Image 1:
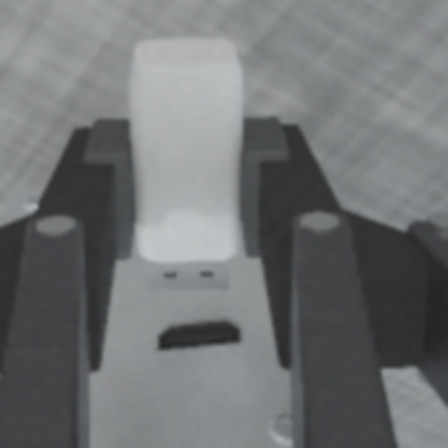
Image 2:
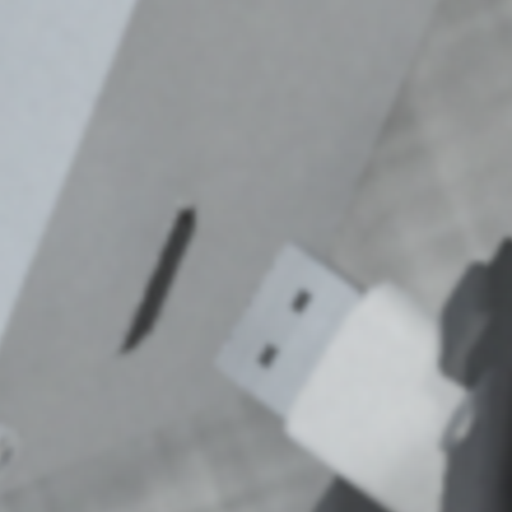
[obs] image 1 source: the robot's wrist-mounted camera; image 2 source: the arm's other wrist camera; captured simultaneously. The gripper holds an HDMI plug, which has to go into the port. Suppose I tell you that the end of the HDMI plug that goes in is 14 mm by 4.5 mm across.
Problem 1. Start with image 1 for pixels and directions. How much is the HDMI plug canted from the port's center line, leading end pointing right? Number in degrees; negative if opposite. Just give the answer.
-7
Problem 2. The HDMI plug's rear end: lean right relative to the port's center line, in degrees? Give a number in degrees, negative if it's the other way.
7
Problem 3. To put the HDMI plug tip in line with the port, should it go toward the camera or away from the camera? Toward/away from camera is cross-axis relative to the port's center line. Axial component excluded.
toward
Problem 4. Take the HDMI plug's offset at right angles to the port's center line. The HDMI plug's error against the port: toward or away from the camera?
Away
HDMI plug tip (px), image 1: (188, 280)
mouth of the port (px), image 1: (198, 335)
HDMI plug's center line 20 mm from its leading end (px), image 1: (187, 199)
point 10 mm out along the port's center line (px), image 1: (190, 297)
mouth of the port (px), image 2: (161, 278)
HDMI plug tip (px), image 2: (258, 299)
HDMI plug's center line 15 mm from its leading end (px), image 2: (385, 392)
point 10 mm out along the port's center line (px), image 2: (253, 329)
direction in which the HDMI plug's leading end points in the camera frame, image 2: [-0.80, -0.56, 0.20]
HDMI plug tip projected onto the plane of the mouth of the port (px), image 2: (195, 265)
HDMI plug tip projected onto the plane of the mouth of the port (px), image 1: (194, 307)
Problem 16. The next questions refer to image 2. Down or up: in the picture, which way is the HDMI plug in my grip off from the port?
up
